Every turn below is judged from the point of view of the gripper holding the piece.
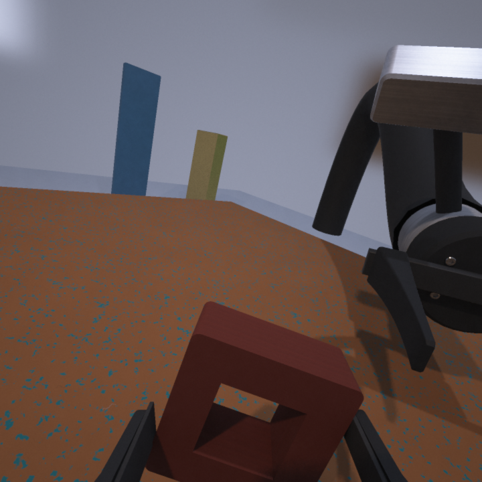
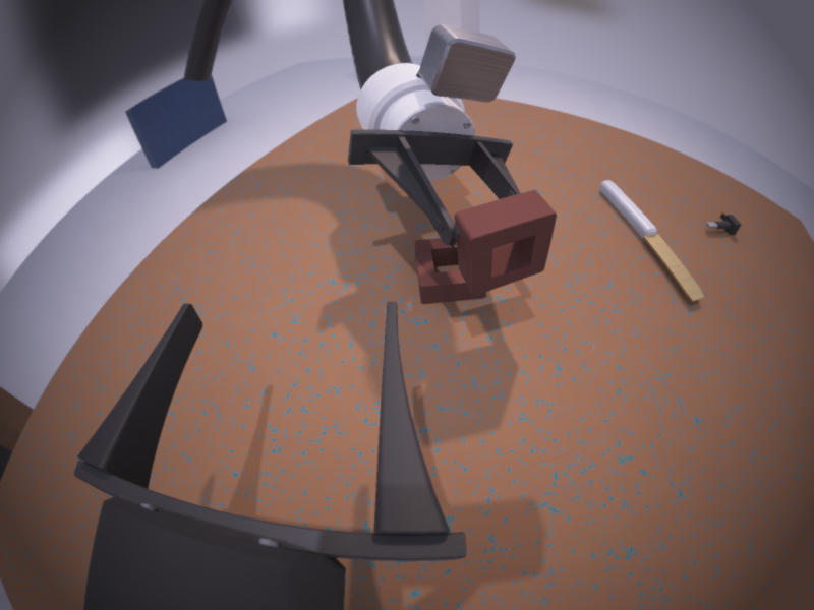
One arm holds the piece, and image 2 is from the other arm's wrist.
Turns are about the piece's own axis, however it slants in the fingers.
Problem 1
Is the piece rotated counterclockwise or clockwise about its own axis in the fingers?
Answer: Clockwise
